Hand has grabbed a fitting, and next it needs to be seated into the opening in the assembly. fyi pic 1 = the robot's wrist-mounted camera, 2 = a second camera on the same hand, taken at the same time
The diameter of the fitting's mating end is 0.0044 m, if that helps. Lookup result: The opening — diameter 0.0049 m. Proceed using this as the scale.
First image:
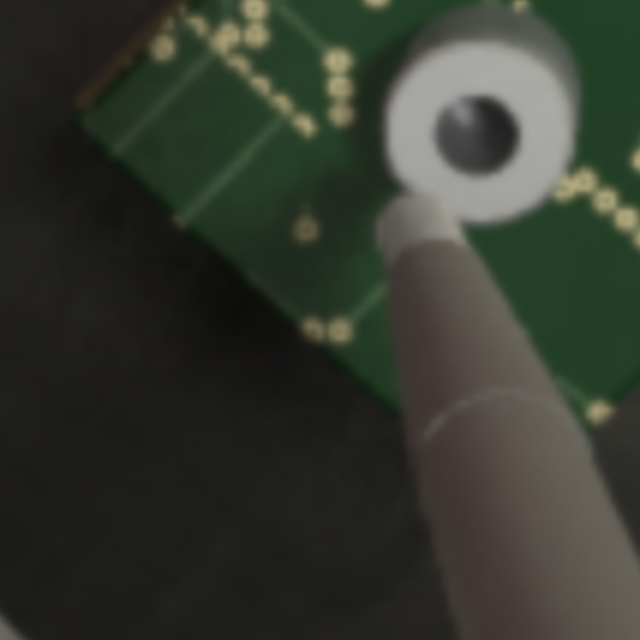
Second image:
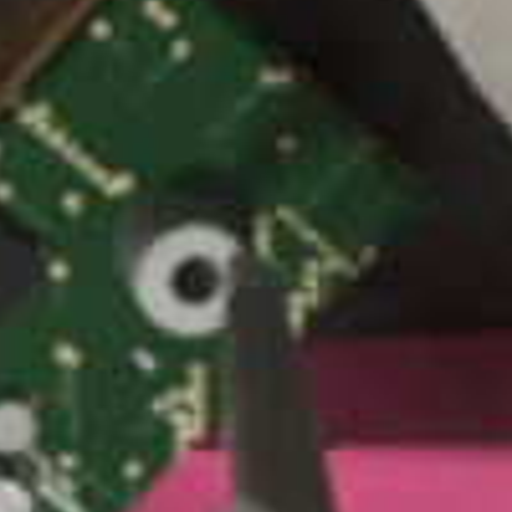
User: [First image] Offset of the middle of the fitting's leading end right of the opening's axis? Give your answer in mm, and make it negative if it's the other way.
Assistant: -1.7
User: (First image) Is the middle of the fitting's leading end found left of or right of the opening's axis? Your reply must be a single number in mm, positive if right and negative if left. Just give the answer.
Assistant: -1.7
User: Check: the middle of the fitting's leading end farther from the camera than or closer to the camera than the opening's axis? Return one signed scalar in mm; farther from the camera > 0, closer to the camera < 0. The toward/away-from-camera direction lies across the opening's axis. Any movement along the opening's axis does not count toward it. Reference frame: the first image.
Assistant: +4.1
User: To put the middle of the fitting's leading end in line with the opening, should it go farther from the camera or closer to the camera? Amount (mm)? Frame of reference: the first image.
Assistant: 4.1 mm closer
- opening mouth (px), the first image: (477,135)
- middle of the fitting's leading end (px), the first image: (417,229)
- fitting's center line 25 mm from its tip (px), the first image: (471,382)
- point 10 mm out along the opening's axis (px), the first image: (465,180)
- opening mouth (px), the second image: (196,281)
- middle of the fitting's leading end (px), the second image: (246,271)
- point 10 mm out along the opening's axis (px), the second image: (220,318)
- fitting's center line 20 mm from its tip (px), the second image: (259,354)
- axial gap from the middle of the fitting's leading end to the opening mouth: 7.8 mm
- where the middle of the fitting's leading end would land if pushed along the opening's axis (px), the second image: (226,243)
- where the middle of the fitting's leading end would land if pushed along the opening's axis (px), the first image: (429,192)
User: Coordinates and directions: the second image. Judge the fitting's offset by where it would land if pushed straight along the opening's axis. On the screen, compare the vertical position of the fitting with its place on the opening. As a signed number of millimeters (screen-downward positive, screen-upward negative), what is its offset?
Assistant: -3.6 mm
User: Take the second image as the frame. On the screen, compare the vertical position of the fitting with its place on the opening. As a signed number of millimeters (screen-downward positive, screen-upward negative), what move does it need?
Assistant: +3.6 mm
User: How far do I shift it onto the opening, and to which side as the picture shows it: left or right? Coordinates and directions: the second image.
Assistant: 2.5 mm to the left
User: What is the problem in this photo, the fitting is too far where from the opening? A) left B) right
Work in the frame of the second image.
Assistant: B
